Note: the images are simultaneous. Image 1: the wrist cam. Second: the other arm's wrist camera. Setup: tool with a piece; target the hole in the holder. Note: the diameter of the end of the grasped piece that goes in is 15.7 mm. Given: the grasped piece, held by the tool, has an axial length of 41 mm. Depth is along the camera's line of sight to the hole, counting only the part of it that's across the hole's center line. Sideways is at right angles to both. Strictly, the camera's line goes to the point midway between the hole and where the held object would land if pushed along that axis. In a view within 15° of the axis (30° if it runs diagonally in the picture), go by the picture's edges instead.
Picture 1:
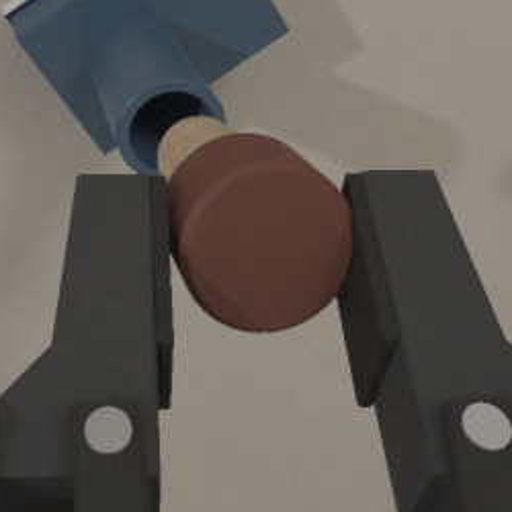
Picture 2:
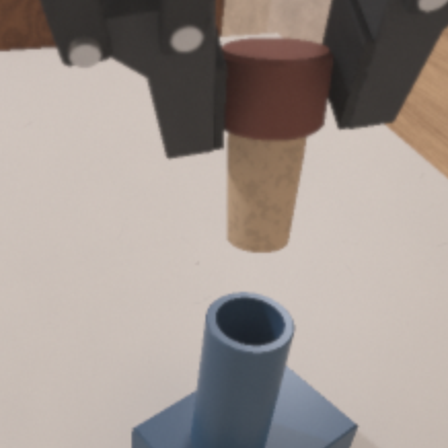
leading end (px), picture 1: [198, 156]
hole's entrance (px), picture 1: [172, 132]
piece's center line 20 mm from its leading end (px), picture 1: [228, 195]
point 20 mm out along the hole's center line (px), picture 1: [198, 180]
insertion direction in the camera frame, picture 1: [-0.16, -0.33, 0.93]
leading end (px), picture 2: [257, 238]
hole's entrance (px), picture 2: [250, 320]
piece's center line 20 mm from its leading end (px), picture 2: [265, 152]
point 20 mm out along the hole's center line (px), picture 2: [262, 254]
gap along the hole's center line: 20.7 mm
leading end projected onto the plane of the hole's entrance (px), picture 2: [245, 306]
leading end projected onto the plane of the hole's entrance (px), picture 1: [171, 108]
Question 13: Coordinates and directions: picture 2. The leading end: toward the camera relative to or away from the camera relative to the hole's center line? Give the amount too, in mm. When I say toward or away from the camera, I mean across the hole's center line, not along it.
away, 4.5 mm
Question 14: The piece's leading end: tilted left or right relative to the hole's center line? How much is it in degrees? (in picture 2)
right, 4.4°
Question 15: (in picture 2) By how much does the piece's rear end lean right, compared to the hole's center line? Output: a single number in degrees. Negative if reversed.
-4.4
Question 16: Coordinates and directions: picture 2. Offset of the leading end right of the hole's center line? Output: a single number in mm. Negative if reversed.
-1.8
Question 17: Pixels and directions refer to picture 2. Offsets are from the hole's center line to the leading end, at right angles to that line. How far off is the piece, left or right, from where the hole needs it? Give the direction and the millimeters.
1.8 mm left
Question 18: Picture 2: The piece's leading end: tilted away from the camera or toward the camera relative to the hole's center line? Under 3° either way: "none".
toward
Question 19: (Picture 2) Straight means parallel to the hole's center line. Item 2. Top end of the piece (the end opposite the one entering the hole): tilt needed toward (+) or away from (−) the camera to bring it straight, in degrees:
8.4°
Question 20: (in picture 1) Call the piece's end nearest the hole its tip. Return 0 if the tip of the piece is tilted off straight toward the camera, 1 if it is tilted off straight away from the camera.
1
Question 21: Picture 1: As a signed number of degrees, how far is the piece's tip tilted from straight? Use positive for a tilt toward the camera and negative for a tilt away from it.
-9.1°
